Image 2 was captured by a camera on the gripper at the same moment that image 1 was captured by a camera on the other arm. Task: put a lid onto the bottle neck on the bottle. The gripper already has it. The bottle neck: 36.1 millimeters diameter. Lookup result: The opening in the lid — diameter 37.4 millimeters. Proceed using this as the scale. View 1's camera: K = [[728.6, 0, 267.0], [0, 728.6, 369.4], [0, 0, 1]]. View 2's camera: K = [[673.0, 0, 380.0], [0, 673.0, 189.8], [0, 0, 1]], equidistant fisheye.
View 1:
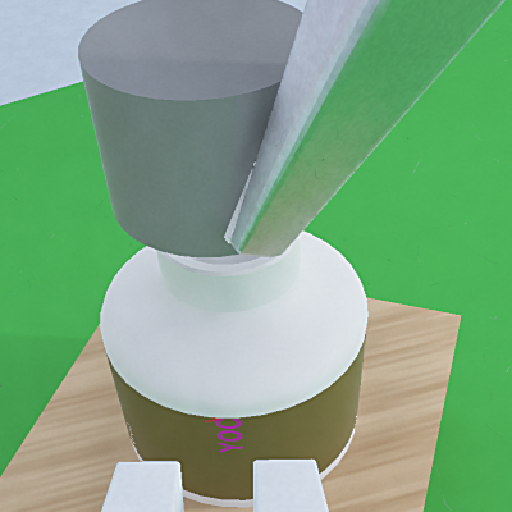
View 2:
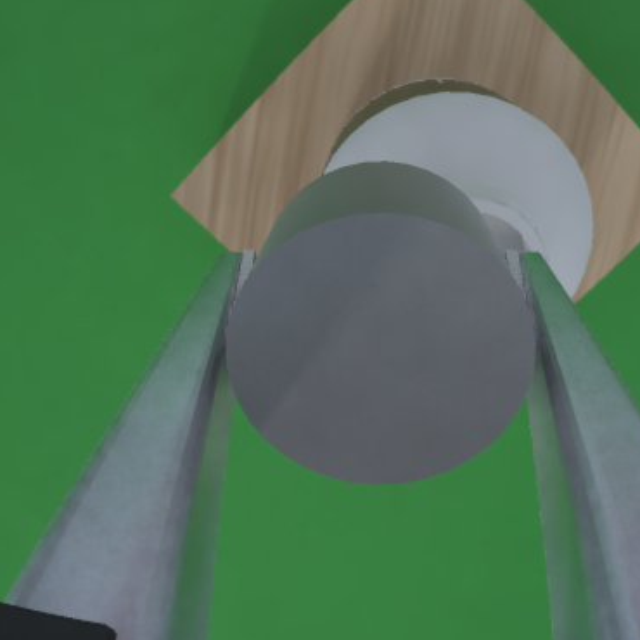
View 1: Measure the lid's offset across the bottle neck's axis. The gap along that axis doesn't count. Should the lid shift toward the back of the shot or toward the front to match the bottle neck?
Toward the back

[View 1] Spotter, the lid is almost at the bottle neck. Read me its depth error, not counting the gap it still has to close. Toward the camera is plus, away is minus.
+20.6 mm
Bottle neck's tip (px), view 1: (227, 225)
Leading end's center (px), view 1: (213, 193)
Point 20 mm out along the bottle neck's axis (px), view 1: (221, 152)
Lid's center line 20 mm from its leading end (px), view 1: (205, 99)
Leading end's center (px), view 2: (380, 277)
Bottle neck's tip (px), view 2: (467, 278)
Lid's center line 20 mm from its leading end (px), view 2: (380, 327)
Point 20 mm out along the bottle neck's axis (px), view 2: (480, 318)
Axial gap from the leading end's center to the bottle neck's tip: 0.0238 m
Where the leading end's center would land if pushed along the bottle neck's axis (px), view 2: (380, 234)
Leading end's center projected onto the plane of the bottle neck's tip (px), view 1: (222, 281)
